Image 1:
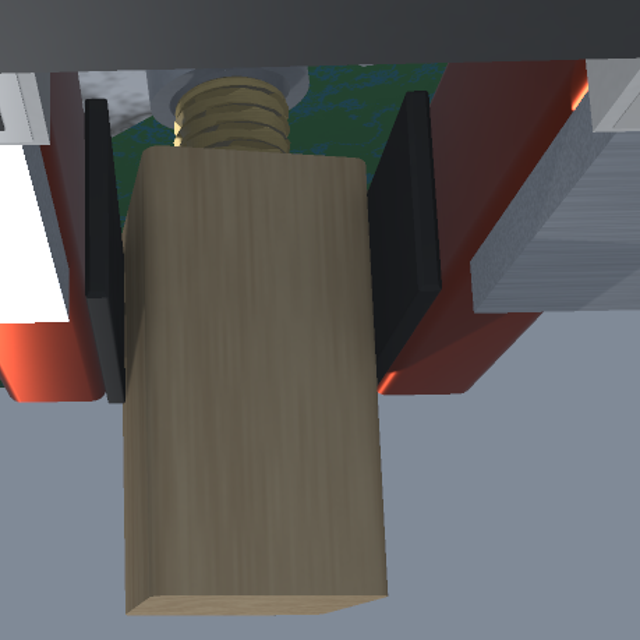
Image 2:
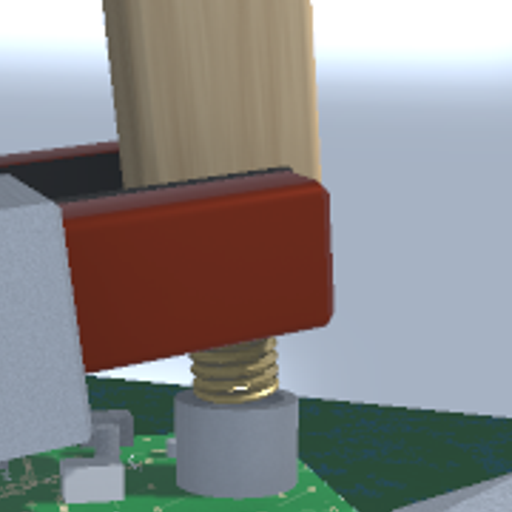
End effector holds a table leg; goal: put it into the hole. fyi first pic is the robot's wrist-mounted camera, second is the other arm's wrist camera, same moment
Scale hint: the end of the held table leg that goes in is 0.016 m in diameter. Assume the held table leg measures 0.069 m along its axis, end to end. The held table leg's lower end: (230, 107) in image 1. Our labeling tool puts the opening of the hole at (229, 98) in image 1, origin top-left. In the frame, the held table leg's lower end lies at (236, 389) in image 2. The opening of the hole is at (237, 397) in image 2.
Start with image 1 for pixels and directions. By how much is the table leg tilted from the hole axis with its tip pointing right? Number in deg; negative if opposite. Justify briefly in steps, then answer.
Tip at (230, 107)
50 mm back along its center line: (241, 461)
If it were straight, that would be at (276, 466)
The difference has a component of 32.4 px left
At about 7.58 px/mm, that's 32.4 / 7.58 = 4.3 mm
Its rear end leans asin(4.3 / 50) = 5° that way, so its tip points right
Answer: 5
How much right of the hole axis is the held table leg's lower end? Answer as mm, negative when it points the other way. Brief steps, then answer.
Tip at (230, 107), hole at (229, 98)
Gap along the axis ≈ 1.4 mm
Pushed straight in, it lands at (229, 98)
Its miss has a component of 0.1 px right
Scale that way ≈ 7.31 px/mm
Offset = 0.1 / 7.31 = 0.0 mm
Answer: 0.0
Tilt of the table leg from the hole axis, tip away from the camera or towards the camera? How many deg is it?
Away, 9°
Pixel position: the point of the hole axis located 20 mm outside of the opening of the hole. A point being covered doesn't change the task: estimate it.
(247, 240)
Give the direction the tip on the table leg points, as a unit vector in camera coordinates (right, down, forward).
[-0.02, -0.98, 0.17]
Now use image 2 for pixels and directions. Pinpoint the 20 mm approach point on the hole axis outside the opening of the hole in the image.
(237, 283)
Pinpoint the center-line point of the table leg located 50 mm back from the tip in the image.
(210, 95)
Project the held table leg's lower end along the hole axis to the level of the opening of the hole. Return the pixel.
(236, 397)
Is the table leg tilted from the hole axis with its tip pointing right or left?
Right
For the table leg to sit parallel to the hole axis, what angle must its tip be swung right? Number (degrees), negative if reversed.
-5
